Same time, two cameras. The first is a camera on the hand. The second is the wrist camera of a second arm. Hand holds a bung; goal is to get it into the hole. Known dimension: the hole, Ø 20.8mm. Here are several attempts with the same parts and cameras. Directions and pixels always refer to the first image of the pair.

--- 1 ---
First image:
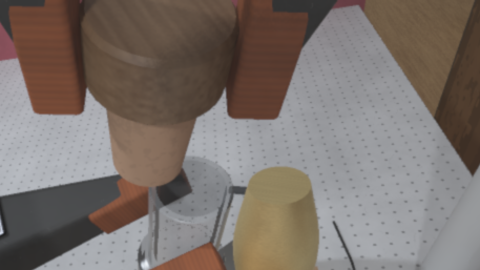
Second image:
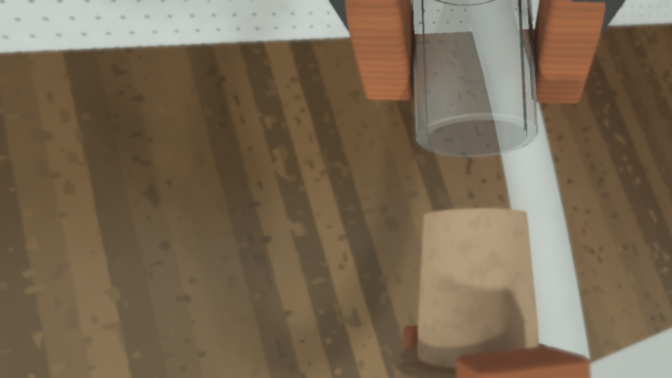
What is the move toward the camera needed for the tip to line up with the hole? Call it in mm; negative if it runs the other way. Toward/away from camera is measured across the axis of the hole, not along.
-7
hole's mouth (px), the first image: [191, 187]
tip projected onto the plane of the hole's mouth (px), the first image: [147, 202]
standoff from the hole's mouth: 18 mm

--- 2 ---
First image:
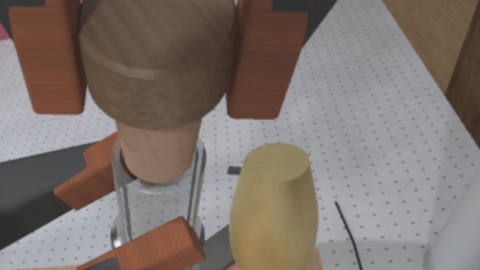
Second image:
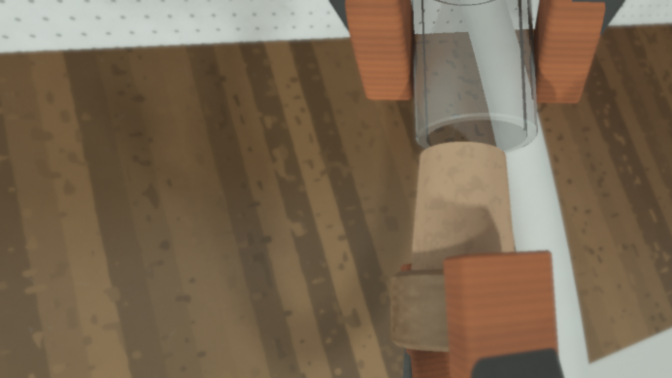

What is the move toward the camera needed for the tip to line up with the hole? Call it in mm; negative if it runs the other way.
-3

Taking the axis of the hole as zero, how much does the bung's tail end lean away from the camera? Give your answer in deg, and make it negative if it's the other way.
-2.7
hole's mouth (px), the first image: [159, 154]
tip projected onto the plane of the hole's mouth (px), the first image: [158, 164]
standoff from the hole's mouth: 4 mm

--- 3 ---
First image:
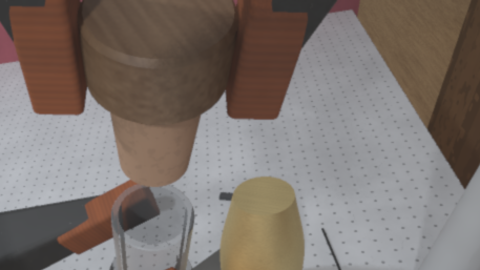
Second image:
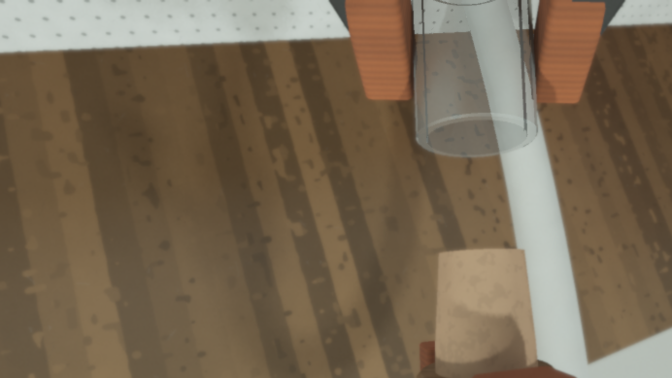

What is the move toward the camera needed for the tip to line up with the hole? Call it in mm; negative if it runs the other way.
0

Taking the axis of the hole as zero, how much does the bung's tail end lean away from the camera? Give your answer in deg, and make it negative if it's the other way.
0.0
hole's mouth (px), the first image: [152, 214]
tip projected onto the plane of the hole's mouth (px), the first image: [152, 214]
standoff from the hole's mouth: 23 mm

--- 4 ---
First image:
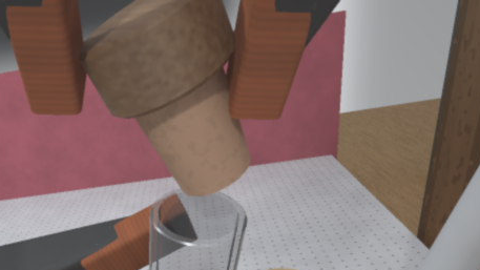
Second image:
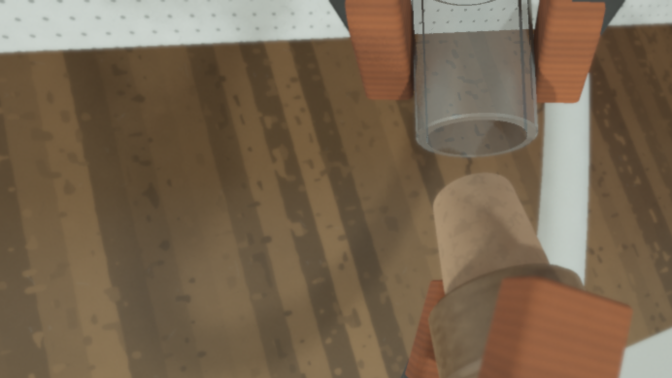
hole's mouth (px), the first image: [198, 213]
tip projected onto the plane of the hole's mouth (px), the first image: [208, 214]
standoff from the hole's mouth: 12 mm

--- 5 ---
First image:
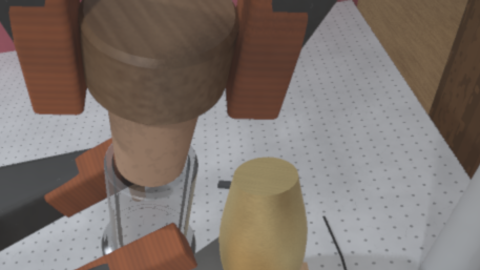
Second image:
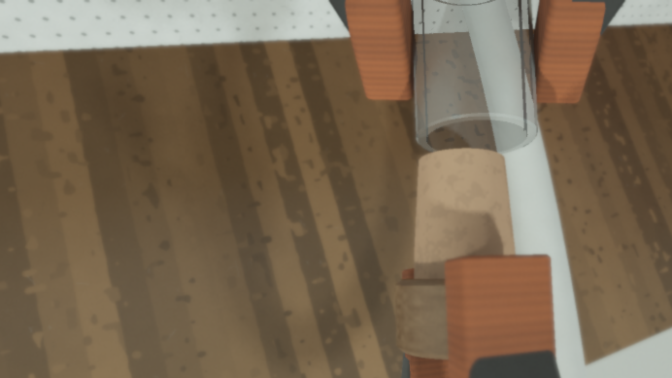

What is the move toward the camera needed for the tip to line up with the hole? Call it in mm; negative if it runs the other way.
-4

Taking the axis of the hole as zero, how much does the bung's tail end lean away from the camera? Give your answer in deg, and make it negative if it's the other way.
0.0
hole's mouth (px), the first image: [151, 161]
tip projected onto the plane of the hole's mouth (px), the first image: [150, 172]
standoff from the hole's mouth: 5 mm
